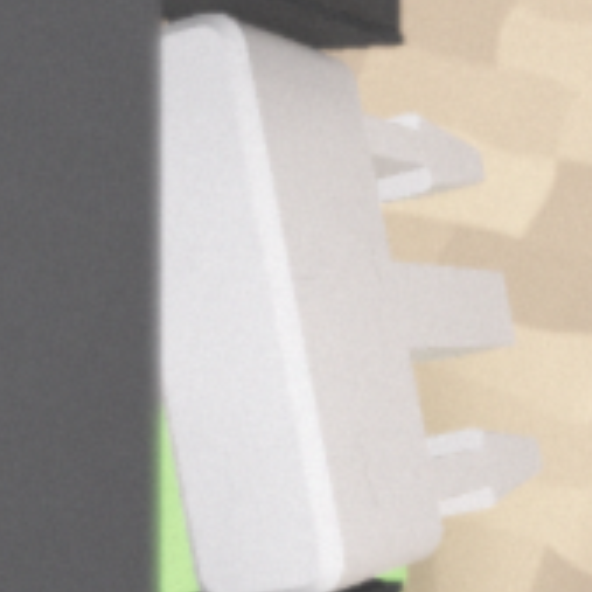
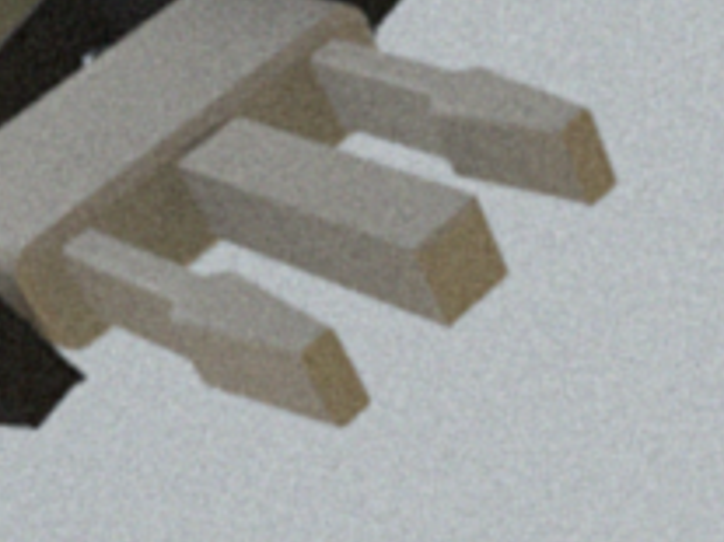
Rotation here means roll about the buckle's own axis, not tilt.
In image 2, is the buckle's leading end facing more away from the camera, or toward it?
toward
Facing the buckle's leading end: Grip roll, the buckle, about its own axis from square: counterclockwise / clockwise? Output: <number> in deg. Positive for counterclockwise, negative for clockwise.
-12
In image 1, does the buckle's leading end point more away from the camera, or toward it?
away
